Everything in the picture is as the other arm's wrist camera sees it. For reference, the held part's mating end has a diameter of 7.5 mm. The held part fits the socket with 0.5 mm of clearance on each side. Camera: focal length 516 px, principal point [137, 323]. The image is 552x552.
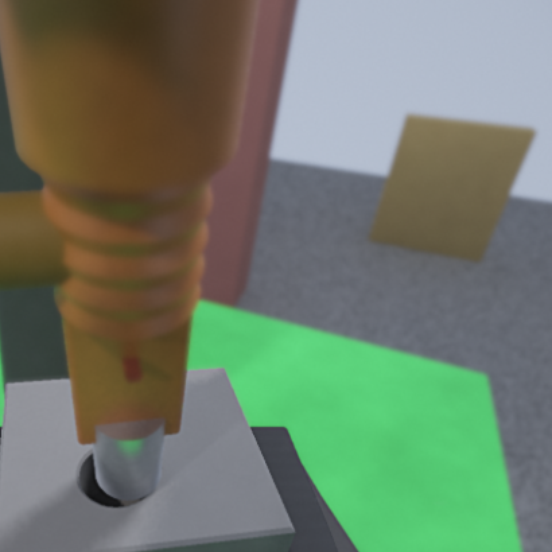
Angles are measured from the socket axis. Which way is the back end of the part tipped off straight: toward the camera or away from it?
The back end is tipped toward the camera.
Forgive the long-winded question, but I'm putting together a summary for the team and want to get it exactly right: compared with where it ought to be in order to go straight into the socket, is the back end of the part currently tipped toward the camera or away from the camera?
Toward
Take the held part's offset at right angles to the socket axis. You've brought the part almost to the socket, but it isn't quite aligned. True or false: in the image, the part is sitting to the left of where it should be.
False
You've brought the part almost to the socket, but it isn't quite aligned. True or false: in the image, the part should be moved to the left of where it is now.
True
